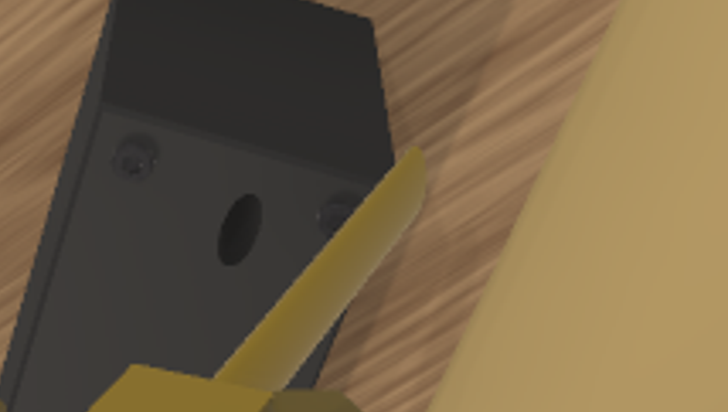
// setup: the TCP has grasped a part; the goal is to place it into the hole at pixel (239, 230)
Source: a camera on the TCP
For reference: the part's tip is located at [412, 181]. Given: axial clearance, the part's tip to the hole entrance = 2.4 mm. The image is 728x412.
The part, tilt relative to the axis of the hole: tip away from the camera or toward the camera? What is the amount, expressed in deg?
away, 8 degrees
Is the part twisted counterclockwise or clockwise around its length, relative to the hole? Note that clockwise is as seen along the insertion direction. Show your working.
Across its tip, its midline runs from [399, 179] to [426, 184]
Matched to the hole, that would run from [400, 175] to [425, 187]
So it's rolled about 18° counterclockwise
Answer: counterclockwise
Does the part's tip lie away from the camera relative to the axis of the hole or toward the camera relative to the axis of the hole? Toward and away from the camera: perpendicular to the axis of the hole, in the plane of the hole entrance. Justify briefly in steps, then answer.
Tip at [412, 181], hole at [239, 230]
Gap along the axis ≈ 2.4 mm
Pushed straight in, it lands at [411, 172]
Its miss has a component of 42.8 px toward the camera
Scale that way ≈ 7.72 px/mm
Offset = 42.8 / 7.72 = 5.5 mm
Answer: toward
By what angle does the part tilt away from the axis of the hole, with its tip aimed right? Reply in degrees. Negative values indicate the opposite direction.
20
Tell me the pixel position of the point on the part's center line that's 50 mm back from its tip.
[253, 379]
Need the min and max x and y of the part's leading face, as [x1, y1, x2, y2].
[399, 145, 426, 217]
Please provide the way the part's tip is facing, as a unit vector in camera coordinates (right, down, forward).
[0.42, -0.42, 0.80]
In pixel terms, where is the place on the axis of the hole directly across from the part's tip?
[239, 240]
